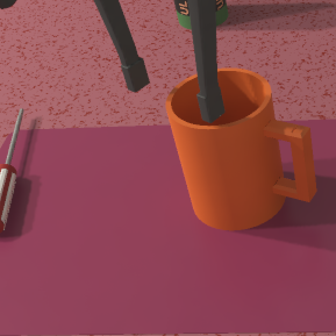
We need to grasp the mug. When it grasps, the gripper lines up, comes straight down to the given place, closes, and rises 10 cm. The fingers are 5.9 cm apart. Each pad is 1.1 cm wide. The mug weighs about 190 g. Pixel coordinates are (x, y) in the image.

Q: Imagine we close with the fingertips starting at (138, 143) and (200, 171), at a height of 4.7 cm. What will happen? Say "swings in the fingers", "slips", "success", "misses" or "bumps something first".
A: bumps something first
